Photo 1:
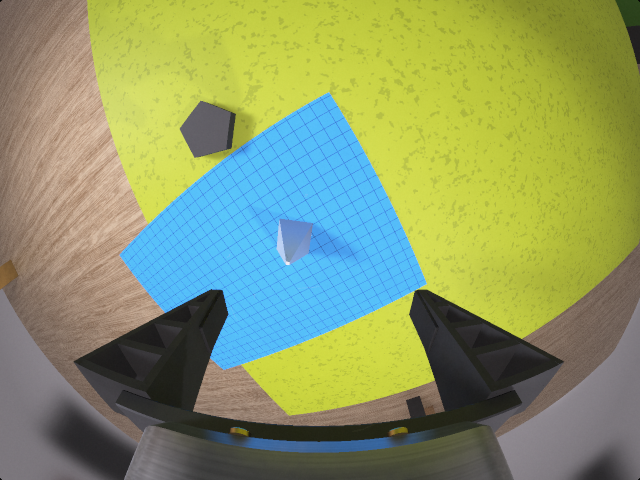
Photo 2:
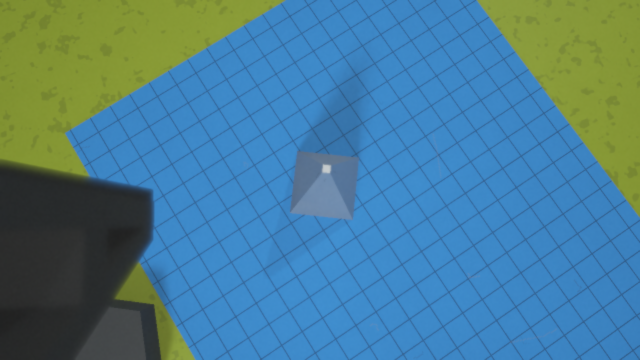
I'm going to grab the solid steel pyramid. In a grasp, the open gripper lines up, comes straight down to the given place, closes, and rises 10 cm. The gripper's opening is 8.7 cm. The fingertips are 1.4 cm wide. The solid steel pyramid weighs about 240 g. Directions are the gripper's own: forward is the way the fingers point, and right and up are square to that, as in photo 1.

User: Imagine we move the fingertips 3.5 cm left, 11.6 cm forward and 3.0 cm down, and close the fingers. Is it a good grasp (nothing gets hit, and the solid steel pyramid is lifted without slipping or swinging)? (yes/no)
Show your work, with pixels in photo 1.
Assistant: Open fingertips: (236, 253) and (327, 254)
Their height above the table: 4.6 cm
Way in: clear.
The fingers overlap it by 1.7 cm from their tips.
Width at the pads: 1.2 cm
Once gripped, the pads press on it about 15° from head-on.
Weight: about 240 g
Center of mass: (292, 242), 0.0 cm horizontally from the middle of where it's gripped
The pads can hold that.
Answer: yes

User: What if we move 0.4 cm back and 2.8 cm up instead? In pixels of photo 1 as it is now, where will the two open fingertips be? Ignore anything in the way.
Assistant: (210, 251) and (426, 251)

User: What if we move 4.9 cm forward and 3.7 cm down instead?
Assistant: (257, 303) and (380, 303)
